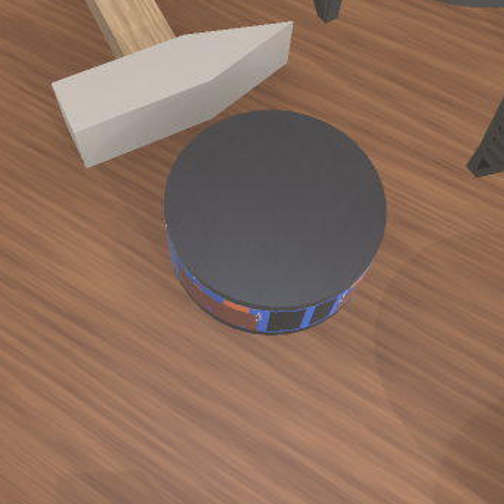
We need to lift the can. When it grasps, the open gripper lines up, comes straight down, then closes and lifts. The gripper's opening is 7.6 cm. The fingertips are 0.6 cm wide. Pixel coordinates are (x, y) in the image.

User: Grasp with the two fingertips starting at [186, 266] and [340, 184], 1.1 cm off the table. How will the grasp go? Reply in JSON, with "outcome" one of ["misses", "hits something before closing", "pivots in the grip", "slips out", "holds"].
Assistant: {"outcome": "hits something before closing"}
